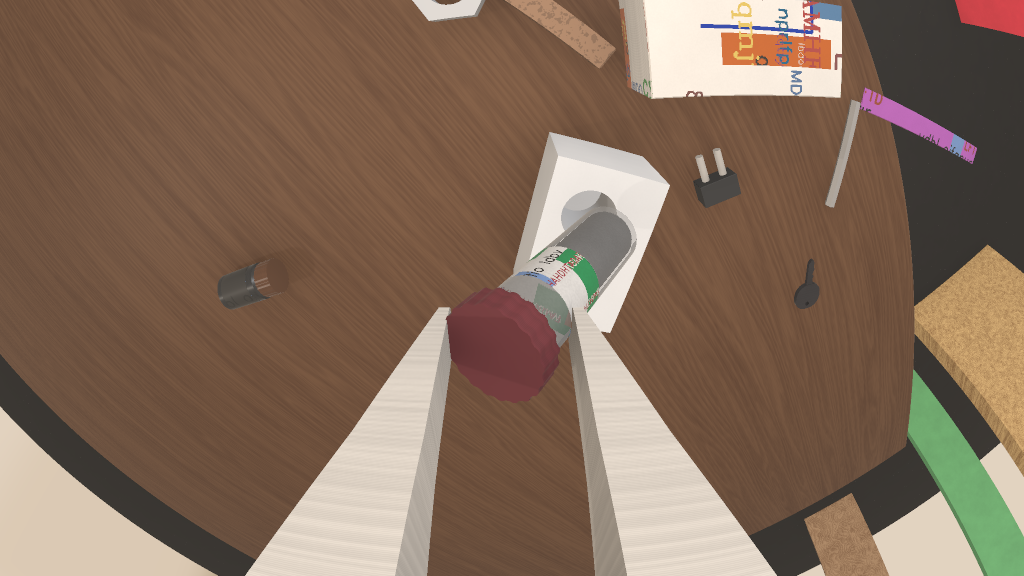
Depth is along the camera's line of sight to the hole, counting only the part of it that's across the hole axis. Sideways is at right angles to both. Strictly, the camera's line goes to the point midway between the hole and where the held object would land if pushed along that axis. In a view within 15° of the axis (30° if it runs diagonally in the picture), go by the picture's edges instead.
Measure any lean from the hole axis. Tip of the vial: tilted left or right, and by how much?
Right by 28°
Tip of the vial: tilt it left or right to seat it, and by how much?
Left by 28°
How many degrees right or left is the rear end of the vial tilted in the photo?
28° left.
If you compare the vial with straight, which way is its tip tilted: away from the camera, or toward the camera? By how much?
Away from the camera, 15 degrees
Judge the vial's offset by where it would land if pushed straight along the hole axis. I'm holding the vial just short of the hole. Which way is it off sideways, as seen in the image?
Right.
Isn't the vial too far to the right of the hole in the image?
Yes
